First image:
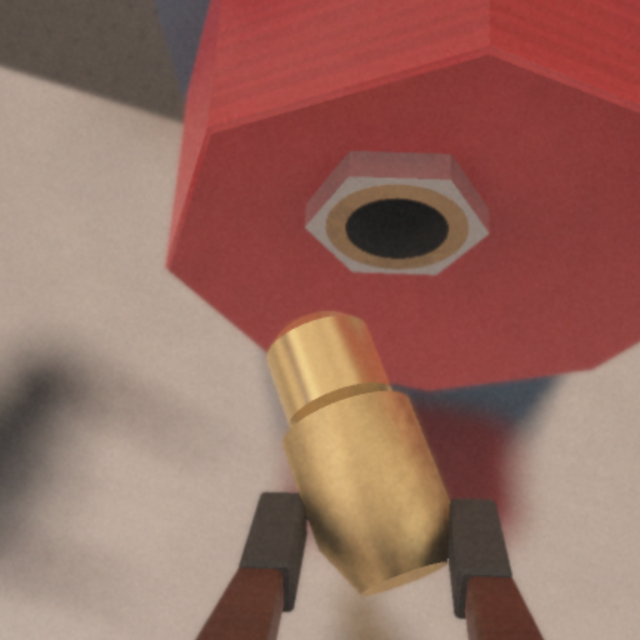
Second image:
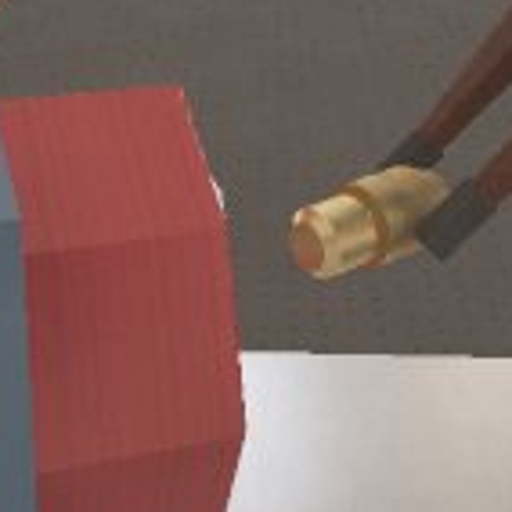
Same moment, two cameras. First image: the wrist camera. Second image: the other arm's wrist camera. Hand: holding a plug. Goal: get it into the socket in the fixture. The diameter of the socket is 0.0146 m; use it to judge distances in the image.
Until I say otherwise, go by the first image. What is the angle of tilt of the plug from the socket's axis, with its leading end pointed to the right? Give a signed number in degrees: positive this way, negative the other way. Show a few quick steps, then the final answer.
Leading end at (312, 331)
30 mm back along its center line: (388, 538)
If it were straight, that would be at (297, 551)
The difference has a component of 90.4 px to the right
At about 8.08 px/mm, that's 90.4 / 8.08 = 11.2 mm
Its rear end leans asin(11.2 / 30) = 22° that way, so its leading end points to the left
Final answer: -22
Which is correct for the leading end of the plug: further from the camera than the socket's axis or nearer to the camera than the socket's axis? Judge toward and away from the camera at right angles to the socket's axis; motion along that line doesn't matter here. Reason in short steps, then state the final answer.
The first image: leading end at (312, 331), socket at (396, 230)
The second image: leading end at (306, 246), socket at (211, 228)
Let g be the gap along the axis, d the offset away from the first image's camera, and s the offset to the right in the first image
s ≈ -11.0 mm
In the first image it looks 13.3 mm out along the axis: 0.83 g + 0.56 d + 0.03 s = 13.3
In the second image it looks 5.8 mm across the axis (down is positive): 0.88 d - 0.47 s = 5.8
Solving: g = 15.9 mm, d = 0.7 mm
Final answer: further
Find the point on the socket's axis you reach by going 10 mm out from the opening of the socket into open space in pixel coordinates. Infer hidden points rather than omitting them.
(394, 293)
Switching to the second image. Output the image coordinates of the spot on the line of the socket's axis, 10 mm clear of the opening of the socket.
(260, 222)
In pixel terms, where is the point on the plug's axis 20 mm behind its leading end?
(380, 217)
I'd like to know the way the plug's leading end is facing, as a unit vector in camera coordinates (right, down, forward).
[-0.77, 0.19, -0.61]
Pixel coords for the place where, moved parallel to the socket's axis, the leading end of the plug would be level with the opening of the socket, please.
(227, 257)
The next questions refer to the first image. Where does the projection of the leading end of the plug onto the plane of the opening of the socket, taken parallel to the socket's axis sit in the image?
(318, 229)
